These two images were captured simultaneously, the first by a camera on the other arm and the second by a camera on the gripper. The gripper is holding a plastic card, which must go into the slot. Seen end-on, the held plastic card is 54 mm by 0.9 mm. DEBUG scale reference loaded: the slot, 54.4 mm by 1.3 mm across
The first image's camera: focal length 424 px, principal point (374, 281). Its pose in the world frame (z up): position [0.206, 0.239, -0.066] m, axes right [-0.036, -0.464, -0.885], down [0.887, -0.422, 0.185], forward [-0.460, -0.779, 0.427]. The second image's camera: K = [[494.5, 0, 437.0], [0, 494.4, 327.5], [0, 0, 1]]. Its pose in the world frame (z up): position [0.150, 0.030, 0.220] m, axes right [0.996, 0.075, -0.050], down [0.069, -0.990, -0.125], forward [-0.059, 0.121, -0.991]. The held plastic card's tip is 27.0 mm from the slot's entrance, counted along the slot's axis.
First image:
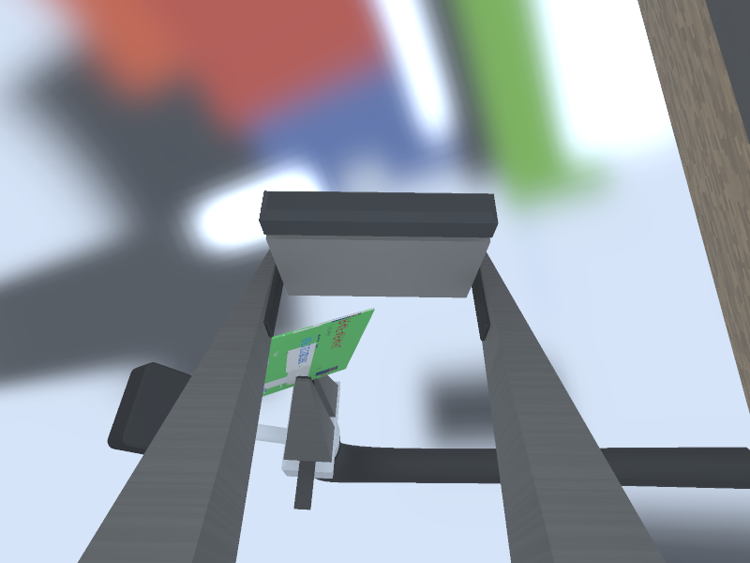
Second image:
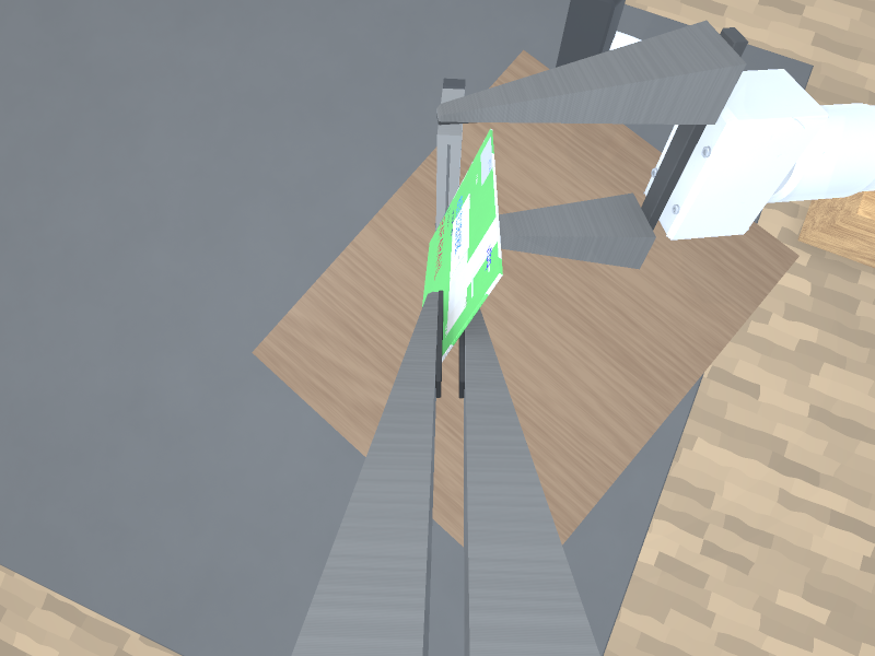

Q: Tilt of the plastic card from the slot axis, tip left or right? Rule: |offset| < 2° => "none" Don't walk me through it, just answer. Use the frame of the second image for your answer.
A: none
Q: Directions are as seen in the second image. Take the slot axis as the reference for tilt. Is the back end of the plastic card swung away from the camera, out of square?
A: No
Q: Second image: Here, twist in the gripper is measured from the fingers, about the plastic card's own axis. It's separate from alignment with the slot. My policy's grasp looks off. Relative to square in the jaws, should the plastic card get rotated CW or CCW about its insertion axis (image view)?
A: CCW
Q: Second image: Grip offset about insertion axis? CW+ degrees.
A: +25°
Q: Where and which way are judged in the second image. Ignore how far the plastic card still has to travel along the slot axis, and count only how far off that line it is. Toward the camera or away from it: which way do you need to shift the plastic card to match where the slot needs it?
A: Away
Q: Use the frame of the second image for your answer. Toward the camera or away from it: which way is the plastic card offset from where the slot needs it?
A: Toward
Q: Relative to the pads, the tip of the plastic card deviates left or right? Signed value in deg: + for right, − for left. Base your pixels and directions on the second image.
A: 1
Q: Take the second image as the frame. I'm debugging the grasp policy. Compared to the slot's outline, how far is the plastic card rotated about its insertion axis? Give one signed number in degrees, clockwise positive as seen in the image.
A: 23°
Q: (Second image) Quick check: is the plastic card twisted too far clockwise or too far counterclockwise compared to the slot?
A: clockwise
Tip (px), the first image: (315, 325)
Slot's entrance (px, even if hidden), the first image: (377, 284)
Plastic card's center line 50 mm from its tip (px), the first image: (306, 363)
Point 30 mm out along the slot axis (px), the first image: (376, 317)
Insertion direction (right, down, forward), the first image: [0.00, -0.48, -0.88]
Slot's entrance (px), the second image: (447, 195)
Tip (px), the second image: (458, 191)
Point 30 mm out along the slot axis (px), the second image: (443, 241)
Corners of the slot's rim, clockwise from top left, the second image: (447, 146), (450, 146), (447, 236), (444, 235)
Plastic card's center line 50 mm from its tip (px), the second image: (454, 266)
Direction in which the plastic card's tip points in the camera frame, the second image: [0.05, -0.69, 0.73]
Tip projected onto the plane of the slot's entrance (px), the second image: (461, 149)
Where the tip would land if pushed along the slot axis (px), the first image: (305, 296)
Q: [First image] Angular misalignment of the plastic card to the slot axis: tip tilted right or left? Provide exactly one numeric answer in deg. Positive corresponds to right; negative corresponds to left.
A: 12
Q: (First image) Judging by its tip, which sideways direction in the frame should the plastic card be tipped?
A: Left
